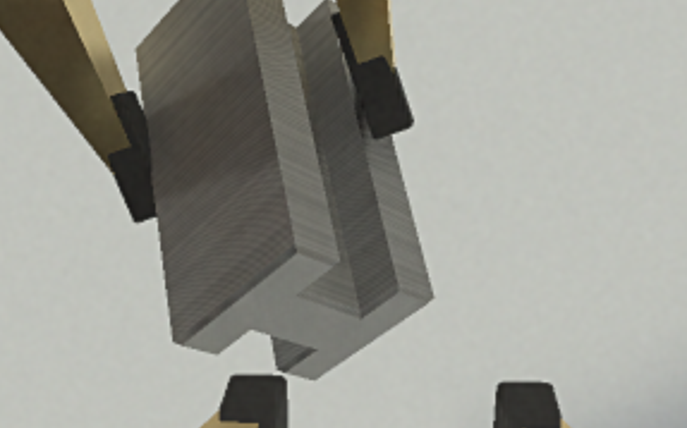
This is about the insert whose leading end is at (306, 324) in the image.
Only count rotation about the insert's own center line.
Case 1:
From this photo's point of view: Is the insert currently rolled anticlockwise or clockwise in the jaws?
Anticlockwise

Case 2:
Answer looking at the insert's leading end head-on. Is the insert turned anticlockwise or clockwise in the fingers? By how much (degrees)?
Anticlockwise, 29 degrees

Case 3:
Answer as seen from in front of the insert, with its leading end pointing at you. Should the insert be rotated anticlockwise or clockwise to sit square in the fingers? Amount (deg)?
Clockwise, 29 degrees
